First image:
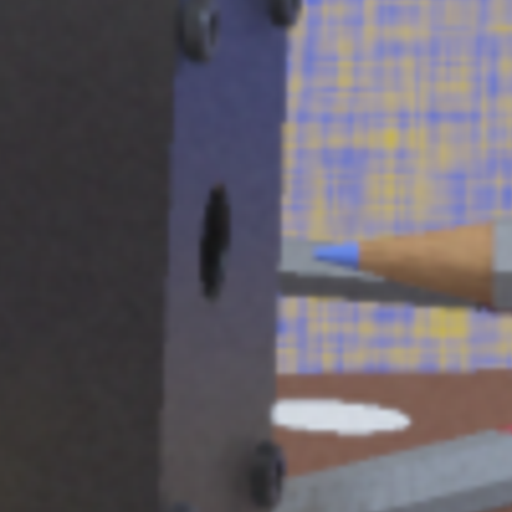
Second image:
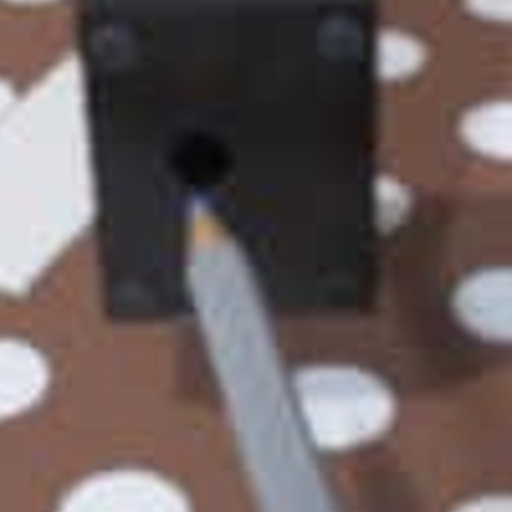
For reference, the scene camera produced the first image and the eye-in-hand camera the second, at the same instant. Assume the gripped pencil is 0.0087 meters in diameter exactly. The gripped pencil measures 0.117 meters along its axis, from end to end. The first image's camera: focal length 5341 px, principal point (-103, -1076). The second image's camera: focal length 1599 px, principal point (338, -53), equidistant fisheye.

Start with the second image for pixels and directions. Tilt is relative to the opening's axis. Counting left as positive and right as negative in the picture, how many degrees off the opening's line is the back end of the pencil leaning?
-11°

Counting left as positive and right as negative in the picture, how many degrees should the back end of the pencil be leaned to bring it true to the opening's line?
11°

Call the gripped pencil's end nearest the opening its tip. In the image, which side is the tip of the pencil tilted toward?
Left
